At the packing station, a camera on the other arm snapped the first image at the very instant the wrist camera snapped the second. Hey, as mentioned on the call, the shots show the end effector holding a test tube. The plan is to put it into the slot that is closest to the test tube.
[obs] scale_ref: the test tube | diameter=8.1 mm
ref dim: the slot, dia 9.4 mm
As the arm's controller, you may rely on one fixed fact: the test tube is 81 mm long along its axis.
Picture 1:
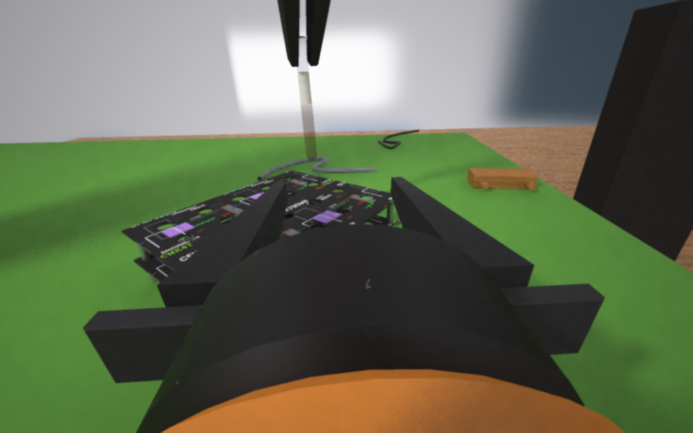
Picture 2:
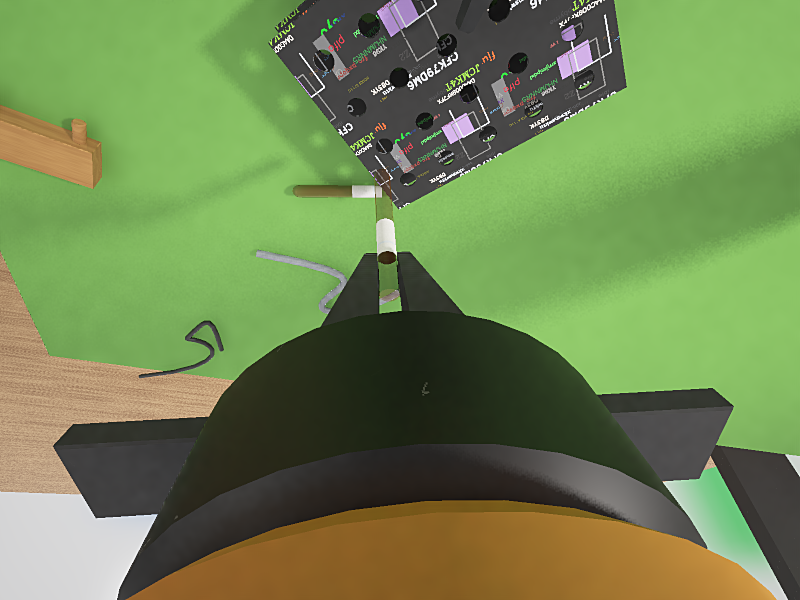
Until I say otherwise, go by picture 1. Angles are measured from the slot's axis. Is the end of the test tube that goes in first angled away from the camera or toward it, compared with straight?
toward
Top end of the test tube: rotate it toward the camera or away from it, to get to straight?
Toward
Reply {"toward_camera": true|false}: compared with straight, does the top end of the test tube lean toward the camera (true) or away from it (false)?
{"toward_camera": false}
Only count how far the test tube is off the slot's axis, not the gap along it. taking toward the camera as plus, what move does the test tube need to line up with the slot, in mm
+5.0 mm
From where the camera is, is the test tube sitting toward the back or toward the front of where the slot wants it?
back
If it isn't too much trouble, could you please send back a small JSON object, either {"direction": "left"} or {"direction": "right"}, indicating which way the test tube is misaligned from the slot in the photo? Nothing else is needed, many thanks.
{"direction": "right"}
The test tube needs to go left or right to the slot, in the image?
Left
